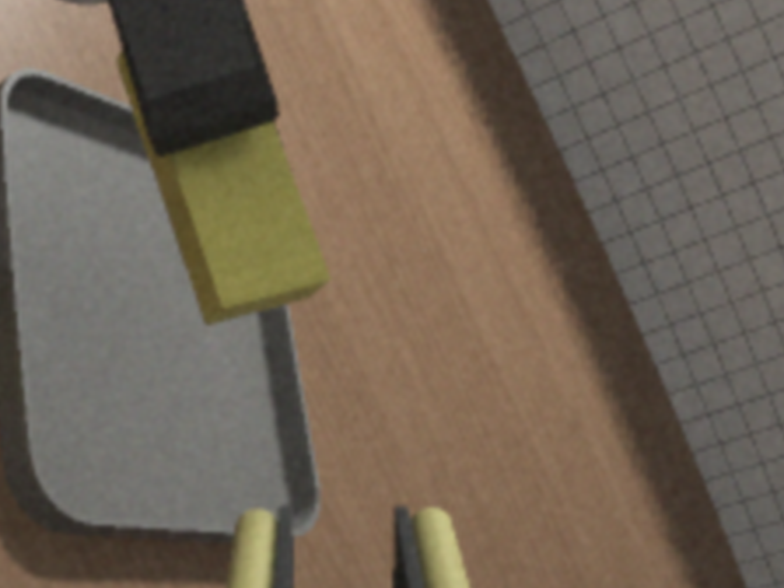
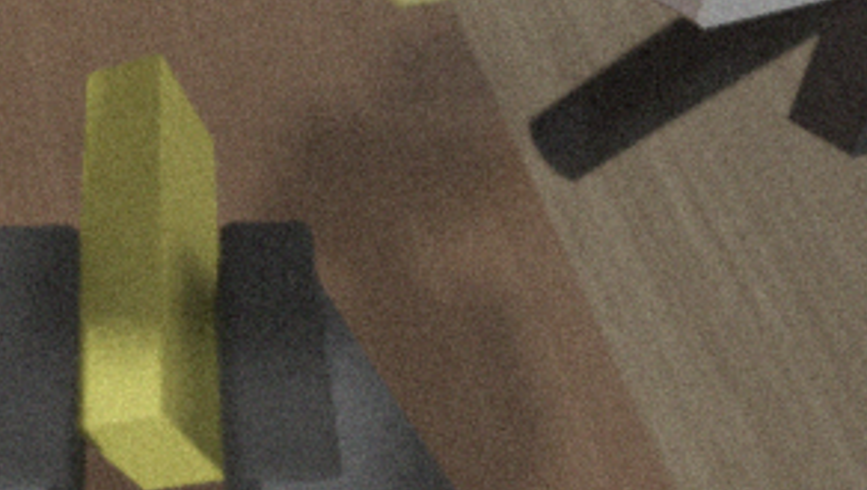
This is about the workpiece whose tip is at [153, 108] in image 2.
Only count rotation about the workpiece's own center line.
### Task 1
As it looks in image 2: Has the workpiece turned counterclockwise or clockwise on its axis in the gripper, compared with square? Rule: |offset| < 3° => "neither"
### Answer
Counterclockwise

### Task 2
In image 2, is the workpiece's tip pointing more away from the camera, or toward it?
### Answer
Away

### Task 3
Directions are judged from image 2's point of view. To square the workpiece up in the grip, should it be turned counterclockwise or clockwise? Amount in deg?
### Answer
Clockwise, 23°
